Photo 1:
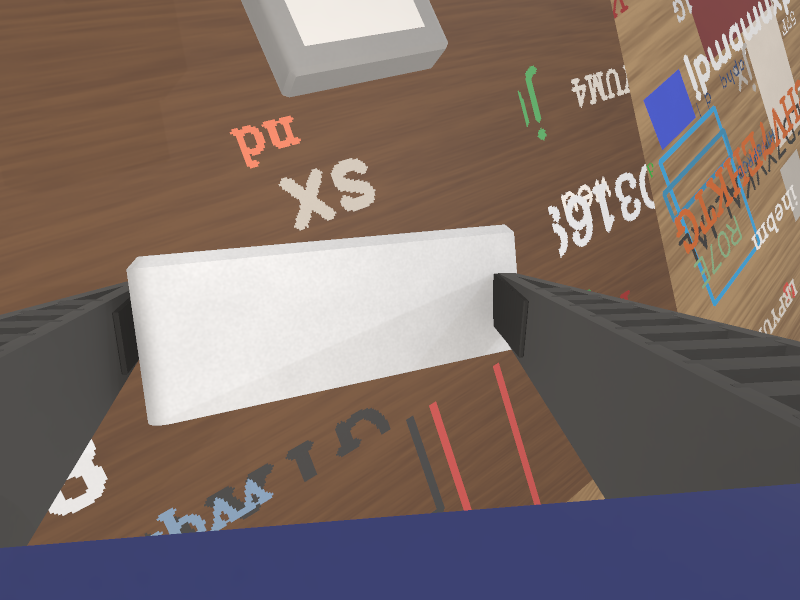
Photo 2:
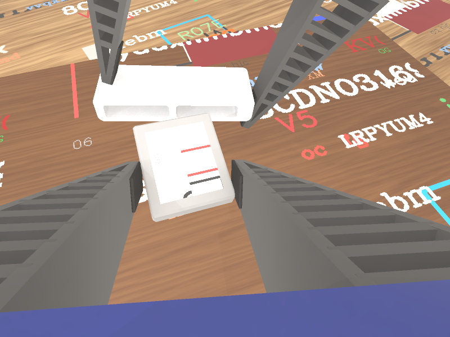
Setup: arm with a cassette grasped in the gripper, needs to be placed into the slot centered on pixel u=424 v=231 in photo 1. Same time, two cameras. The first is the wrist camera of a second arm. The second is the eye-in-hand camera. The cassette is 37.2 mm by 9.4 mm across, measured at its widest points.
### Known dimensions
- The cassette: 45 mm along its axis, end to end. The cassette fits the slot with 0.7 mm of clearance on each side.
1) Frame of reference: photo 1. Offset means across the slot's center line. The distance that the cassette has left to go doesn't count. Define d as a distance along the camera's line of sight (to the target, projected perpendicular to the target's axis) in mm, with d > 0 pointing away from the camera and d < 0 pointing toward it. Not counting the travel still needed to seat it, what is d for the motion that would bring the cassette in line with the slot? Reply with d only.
31.5
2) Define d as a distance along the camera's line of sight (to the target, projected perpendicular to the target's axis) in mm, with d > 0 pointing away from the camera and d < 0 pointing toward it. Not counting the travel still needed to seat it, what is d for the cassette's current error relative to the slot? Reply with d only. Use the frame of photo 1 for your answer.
-31.5
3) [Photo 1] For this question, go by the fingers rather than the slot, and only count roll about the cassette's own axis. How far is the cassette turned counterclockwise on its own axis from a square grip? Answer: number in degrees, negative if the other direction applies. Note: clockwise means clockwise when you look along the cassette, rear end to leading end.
-2
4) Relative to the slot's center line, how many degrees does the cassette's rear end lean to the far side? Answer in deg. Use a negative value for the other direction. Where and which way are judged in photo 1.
+7
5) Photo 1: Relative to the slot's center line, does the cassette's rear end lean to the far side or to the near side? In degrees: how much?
7 degrees to the far side
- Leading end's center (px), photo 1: [370, 72]
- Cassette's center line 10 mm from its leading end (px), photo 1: [351, 28]
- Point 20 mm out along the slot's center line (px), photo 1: [417, 157]
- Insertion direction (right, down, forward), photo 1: [0.09, 0.99, 0.09]
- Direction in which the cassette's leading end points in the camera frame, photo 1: [0.40, 0.92, -0.04]
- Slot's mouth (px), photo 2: [137, 112]
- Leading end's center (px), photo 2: [172, 123]
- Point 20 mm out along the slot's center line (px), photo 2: [134, 136]
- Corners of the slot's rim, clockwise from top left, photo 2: [102, 105], [168, 105], [169, 118], [106, 118]
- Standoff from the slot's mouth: 33.3 mm
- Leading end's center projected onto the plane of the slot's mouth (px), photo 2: [173, 80]
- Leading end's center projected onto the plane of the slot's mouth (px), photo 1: [386, 233]
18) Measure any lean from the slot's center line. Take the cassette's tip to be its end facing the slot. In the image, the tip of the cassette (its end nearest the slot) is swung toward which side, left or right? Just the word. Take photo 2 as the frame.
left
